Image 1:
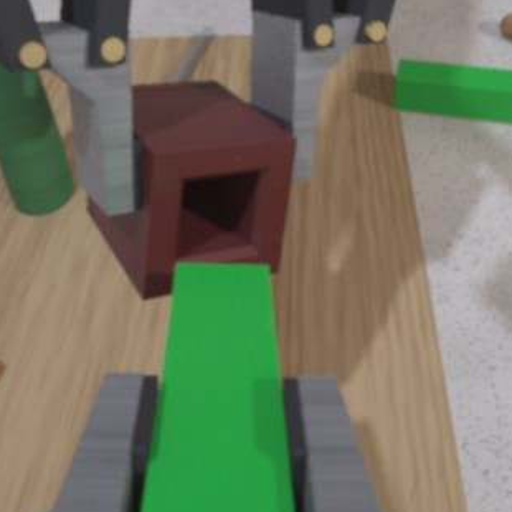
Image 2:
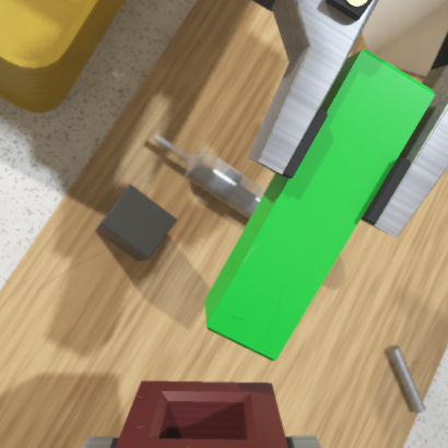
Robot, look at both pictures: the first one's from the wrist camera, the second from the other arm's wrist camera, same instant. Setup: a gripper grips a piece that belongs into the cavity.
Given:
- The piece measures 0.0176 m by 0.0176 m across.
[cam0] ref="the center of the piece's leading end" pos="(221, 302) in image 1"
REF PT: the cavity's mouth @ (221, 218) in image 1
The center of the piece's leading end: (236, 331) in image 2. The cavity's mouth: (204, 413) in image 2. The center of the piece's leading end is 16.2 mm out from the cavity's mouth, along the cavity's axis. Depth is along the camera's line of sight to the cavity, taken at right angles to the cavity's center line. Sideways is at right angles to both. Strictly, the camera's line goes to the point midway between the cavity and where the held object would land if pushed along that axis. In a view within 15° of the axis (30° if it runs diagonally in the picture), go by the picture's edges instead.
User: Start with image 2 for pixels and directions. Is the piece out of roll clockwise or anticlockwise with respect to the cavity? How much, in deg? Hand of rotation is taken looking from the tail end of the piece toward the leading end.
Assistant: anticlockwise, 4°

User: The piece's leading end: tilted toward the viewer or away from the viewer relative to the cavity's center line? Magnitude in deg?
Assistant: away, 3°

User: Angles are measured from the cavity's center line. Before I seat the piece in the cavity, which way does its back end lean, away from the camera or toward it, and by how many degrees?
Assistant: Toward the camera, by 3 degrees.

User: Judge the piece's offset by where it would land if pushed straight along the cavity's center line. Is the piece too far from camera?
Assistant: Yes

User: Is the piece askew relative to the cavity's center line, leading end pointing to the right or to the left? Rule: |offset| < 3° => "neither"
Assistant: left

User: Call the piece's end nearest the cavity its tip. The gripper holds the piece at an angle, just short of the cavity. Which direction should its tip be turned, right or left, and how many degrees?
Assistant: Right, 28 degrees

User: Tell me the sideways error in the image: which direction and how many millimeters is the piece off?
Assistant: Right, 7 mm

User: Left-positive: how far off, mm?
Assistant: -7 mm
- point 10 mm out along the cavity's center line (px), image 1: (243, 241)
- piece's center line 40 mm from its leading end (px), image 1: (218, 459)
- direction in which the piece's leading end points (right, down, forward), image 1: [0.00, -0.24, 0.97]
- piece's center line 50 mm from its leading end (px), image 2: (345, 141)
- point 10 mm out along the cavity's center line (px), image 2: (205, 370)
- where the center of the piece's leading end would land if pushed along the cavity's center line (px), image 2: (235, 396)
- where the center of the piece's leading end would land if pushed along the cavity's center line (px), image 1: (188, 259)

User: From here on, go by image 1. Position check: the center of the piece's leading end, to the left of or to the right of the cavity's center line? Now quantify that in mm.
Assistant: left, 11 mm
